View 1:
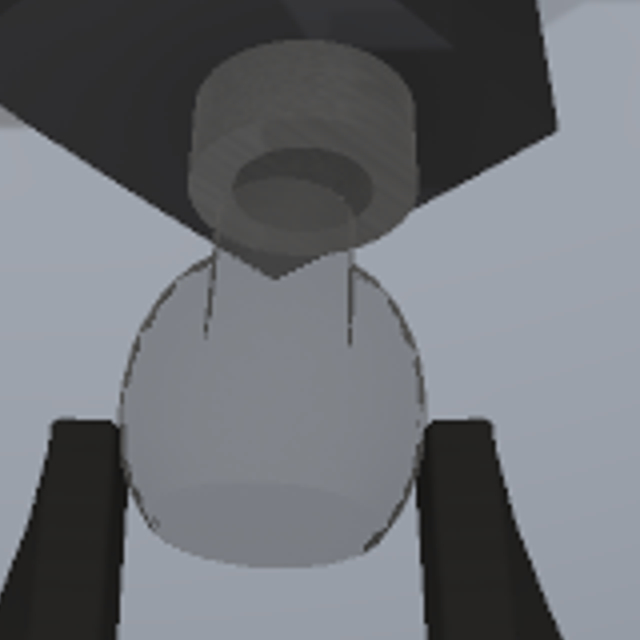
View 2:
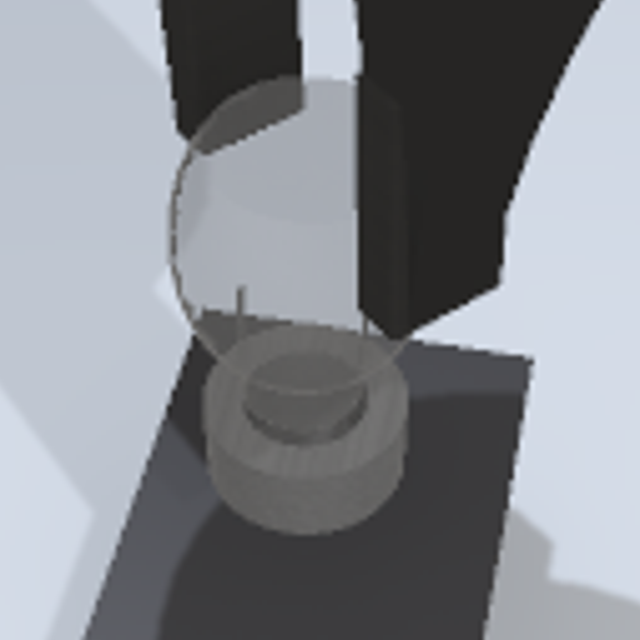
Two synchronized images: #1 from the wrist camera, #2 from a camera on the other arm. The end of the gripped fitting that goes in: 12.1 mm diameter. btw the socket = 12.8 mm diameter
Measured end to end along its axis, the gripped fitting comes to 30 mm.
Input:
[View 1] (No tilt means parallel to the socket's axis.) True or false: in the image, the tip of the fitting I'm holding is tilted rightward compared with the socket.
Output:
True
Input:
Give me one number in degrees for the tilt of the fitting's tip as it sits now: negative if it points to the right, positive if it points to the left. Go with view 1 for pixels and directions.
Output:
-2°
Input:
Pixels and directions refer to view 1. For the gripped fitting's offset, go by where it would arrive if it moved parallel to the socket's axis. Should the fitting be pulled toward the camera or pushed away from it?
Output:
pushed
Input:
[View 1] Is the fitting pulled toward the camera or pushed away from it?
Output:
pulled
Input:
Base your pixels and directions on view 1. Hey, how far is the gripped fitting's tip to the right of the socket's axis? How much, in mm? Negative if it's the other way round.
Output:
-1.4
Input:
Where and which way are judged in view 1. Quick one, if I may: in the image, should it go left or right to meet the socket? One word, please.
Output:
right
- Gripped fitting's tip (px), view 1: (286, 216)
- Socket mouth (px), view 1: (303, 191)
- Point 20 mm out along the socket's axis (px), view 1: (299, 380)
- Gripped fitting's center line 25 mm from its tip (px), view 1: (268, 471)
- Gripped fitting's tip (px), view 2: (300, 386)
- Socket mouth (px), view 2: (305, 397)
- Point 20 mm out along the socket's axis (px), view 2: (303, 252)
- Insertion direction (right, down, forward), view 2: [0.03, 0.57, 0.82]
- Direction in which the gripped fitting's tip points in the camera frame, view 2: [0.00, 0.56, 0.83]
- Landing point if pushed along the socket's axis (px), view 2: (301, 413)
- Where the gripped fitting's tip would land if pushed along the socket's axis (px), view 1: (287, 181)
